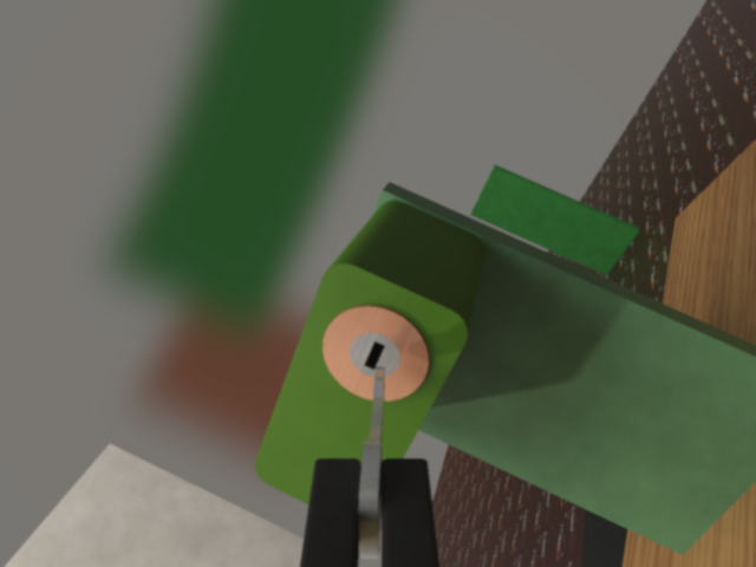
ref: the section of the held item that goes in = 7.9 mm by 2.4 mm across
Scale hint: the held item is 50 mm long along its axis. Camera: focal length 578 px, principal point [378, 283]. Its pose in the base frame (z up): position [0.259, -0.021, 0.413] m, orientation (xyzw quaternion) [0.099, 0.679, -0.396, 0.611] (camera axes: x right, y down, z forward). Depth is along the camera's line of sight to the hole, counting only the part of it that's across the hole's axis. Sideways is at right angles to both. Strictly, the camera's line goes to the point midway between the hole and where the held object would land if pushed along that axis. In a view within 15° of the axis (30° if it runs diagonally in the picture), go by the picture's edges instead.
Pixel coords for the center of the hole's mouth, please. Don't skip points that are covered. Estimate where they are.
[374, 355]
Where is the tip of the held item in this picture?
[380, 370]
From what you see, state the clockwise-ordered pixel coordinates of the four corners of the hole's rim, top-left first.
[374, 340], [385, 345], [374, 370], [363, 365]
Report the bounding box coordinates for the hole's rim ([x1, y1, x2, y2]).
[363, 340, 385, 370]
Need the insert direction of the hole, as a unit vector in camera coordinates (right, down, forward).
[0.24, -0.40, 0.88]
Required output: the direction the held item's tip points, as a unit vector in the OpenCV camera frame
[0.05, -0.48, 0.87]
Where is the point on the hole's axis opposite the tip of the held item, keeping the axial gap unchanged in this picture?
[368, 368]
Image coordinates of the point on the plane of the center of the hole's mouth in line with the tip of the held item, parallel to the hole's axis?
[386, 358]
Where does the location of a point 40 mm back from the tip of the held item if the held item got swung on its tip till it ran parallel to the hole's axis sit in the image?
[331, 480]
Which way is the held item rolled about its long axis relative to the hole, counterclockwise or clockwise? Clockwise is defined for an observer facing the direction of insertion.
Counterclockwise
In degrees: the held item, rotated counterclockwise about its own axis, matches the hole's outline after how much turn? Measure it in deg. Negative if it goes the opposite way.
-21
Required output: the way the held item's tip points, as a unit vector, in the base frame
[0.35, -0.91, 0.21]
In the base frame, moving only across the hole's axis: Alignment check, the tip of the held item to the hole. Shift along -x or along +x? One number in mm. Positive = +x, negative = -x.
0.8
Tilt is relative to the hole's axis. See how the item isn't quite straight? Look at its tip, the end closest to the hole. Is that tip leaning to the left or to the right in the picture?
Left
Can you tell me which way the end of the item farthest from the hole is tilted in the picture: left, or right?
Right
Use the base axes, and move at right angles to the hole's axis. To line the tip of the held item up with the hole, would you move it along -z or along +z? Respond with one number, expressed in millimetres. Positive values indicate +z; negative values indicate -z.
3.1
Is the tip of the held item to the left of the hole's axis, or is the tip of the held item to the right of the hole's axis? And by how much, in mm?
Right, 3.1 mm
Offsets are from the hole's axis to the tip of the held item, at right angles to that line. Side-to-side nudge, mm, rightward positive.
-3.1 mm
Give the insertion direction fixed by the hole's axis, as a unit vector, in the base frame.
[0.36, -0.93, 0.00]
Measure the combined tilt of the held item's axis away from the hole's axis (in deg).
12°
